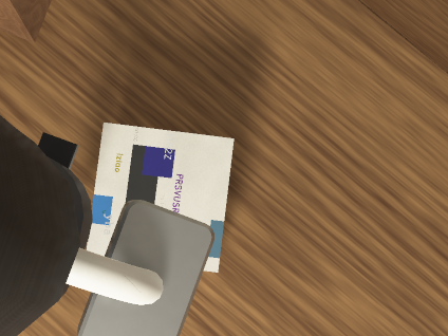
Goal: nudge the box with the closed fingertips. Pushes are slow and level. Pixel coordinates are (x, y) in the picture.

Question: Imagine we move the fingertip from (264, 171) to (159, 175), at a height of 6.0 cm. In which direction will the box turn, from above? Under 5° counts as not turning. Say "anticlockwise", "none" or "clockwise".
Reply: anticlockwise
